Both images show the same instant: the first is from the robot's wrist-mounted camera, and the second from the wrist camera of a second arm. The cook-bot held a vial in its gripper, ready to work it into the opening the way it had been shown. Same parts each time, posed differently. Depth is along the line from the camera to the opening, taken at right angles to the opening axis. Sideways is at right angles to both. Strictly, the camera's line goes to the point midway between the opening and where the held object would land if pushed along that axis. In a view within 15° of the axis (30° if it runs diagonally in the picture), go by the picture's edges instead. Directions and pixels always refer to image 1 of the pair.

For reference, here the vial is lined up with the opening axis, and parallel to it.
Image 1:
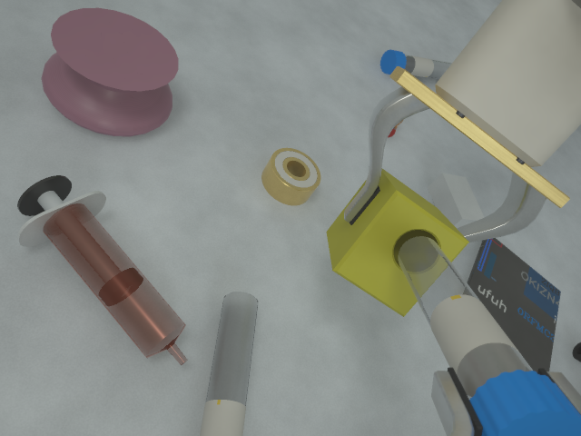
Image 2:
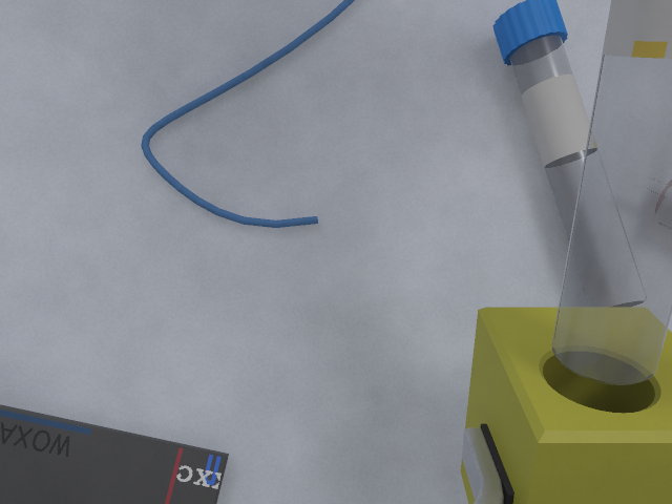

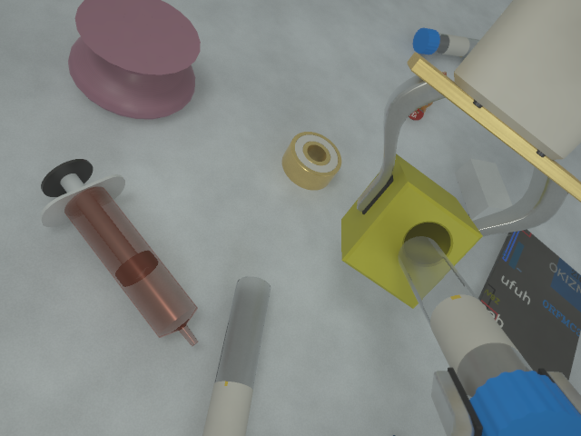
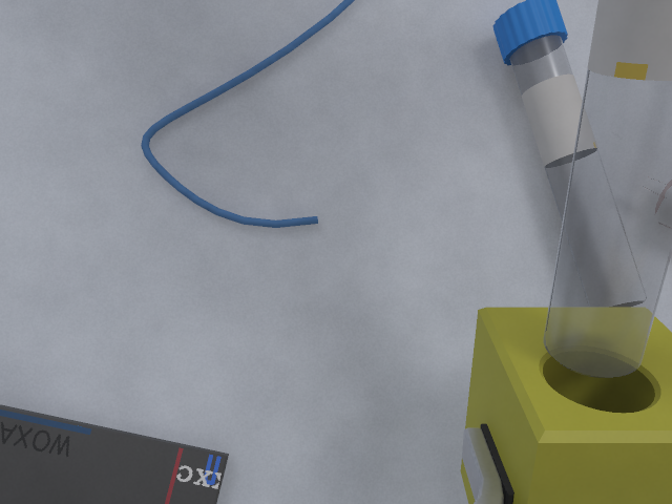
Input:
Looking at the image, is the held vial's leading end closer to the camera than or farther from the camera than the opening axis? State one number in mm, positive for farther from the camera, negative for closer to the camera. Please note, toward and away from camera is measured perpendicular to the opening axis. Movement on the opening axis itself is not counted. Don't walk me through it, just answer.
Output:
2.4
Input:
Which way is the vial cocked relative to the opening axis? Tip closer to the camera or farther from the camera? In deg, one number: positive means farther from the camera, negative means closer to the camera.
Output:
1
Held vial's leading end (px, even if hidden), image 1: (418, 255)
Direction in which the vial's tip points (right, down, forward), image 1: [0.00, -0.32, 0.95]

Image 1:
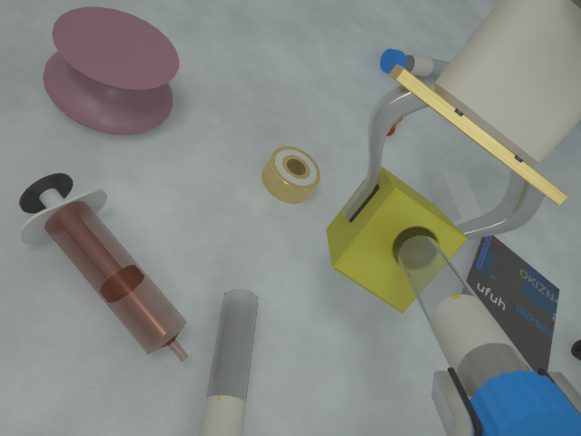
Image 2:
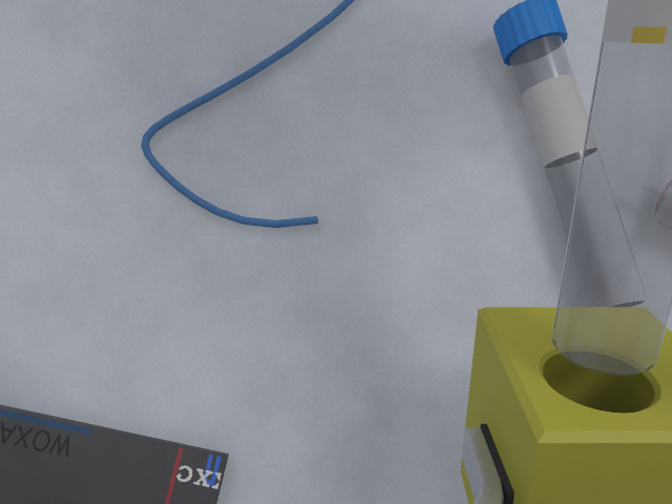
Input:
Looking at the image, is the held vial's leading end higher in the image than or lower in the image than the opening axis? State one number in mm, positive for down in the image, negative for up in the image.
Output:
0.2
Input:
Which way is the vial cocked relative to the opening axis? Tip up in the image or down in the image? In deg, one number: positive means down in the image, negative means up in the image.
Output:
0
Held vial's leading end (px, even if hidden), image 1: (418, 254)
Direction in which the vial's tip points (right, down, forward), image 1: [0.00, -0.33, 0.94]

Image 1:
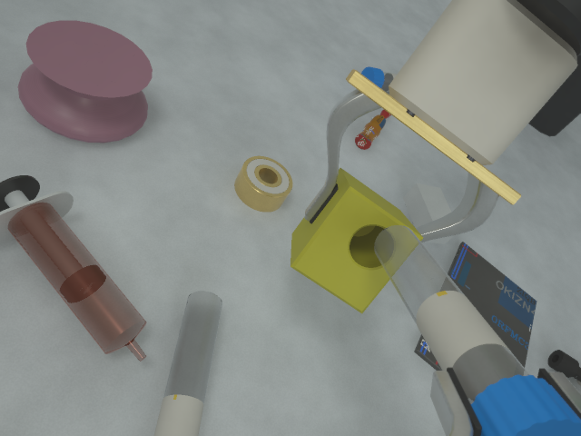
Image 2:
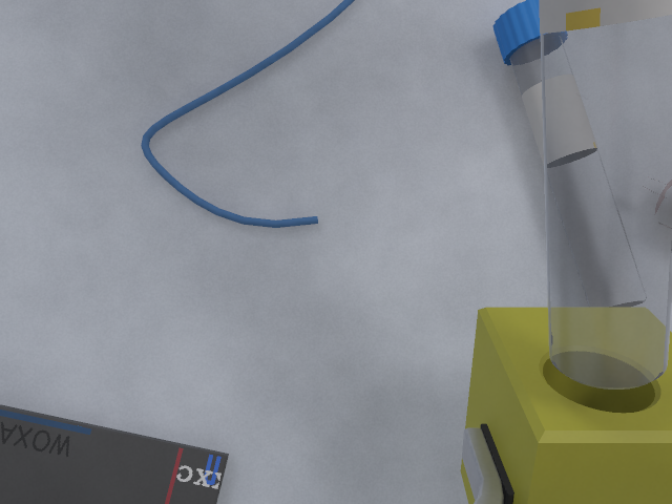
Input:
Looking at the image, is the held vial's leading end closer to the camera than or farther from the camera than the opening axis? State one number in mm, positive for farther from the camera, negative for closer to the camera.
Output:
-0.2
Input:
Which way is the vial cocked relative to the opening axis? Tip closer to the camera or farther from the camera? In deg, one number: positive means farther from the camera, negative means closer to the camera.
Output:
-9
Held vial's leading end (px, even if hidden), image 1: (394, 243)
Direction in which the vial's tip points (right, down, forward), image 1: [-0.11, -0.38, 0.92]

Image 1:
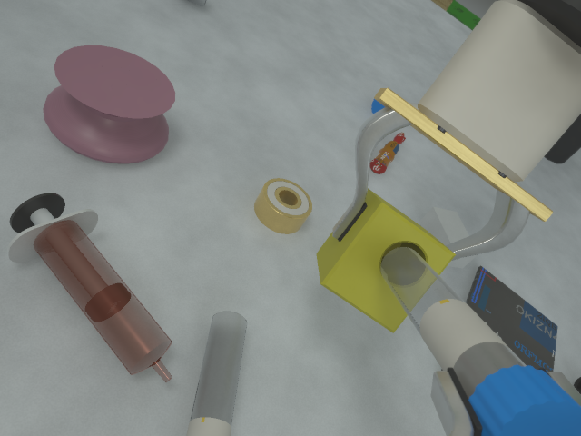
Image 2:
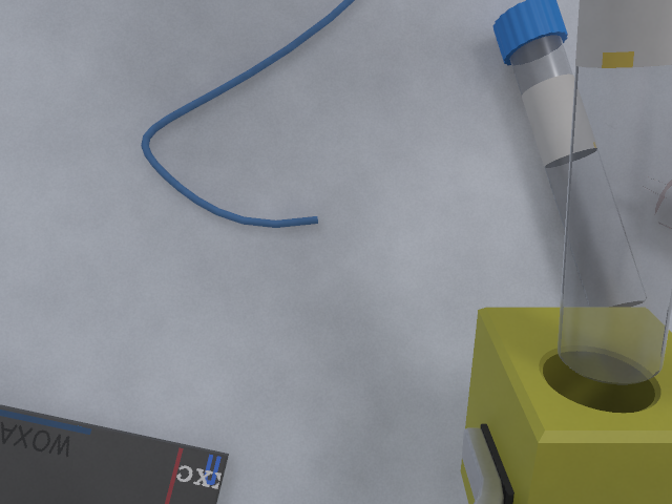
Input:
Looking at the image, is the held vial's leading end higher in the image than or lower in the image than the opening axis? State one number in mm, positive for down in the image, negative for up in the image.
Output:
-0.2
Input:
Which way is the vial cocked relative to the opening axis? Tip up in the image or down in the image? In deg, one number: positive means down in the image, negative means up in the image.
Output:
-4
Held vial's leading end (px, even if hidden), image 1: (400, 266)
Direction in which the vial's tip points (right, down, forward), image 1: [-0.07, -0.26, 0.96]

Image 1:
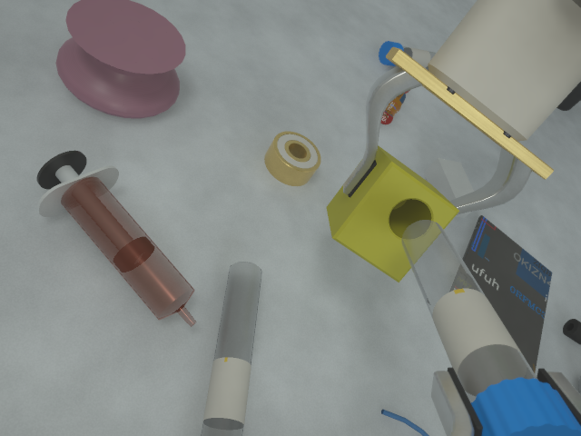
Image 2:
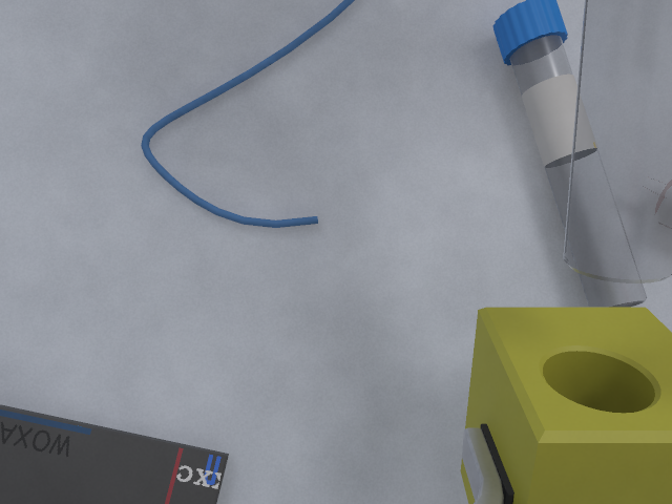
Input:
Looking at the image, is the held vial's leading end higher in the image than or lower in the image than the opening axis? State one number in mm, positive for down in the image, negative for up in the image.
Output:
0.6
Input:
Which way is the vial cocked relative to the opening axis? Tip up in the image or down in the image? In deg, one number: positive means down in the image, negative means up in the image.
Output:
-5
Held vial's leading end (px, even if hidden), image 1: (422, 238)
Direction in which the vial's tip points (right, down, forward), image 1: [0.01, -0.41, 0.91]
